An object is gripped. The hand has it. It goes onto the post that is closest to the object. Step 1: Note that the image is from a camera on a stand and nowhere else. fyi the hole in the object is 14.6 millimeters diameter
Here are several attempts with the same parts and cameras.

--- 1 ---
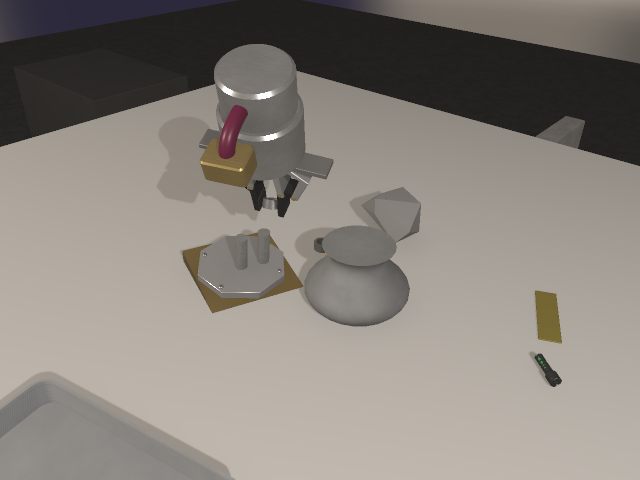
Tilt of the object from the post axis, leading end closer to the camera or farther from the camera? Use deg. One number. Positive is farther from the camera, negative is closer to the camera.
-28

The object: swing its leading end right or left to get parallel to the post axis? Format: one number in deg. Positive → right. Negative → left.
3

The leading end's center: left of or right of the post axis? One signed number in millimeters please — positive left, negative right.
-8

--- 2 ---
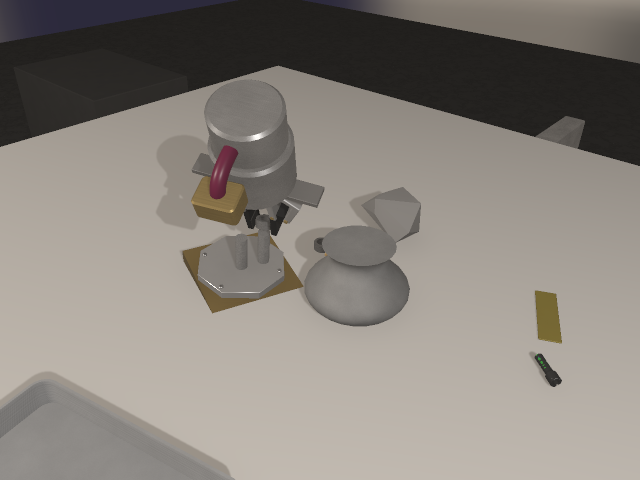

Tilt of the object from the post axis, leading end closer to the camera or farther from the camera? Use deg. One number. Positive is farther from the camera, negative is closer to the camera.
-13

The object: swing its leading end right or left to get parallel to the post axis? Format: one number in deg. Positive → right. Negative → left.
1

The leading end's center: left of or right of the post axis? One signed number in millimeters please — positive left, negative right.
-1
